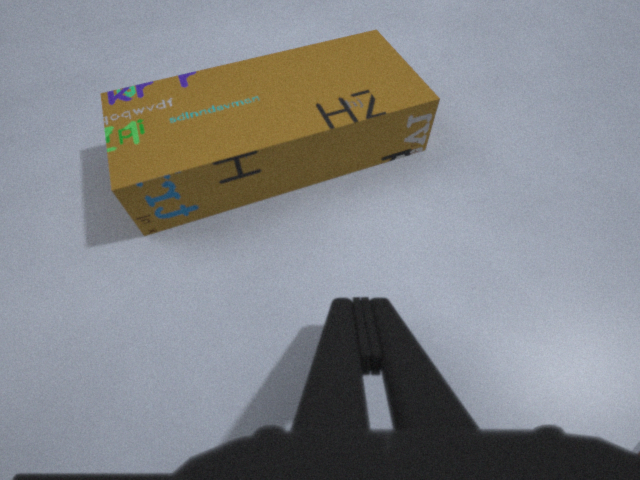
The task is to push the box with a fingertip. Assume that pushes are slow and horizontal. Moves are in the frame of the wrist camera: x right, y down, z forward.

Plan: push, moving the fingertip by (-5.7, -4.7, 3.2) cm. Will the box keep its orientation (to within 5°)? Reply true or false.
false

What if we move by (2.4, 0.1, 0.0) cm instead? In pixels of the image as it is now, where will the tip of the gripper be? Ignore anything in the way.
(440, 307)

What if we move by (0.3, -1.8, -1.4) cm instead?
(377, 244)

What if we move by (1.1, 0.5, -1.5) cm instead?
(408, 336)
